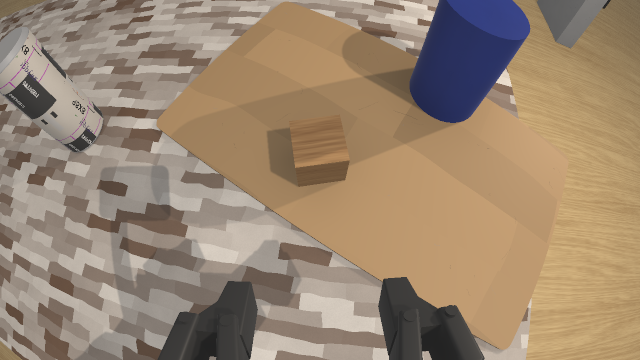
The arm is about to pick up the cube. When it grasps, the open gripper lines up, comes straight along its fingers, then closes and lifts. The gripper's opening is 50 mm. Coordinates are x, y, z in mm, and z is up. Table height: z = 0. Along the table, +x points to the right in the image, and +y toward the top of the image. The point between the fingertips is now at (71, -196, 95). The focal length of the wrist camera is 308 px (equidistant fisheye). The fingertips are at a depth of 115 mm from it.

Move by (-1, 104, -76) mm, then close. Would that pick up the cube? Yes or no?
Yes

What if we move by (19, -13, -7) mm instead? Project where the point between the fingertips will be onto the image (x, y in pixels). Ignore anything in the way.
(364, 326)

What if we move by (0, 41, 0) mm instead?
(317, 198)

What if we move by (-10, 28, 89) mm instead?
(247, 89)

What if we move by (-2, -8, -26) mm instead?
(313, 312)

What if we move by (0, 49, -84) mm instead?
(317, 224)

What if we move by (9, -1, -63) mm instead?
(333, 296)

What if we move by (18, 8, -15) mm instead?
(358, 277)

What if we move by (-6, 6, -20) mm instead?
(305, 284)
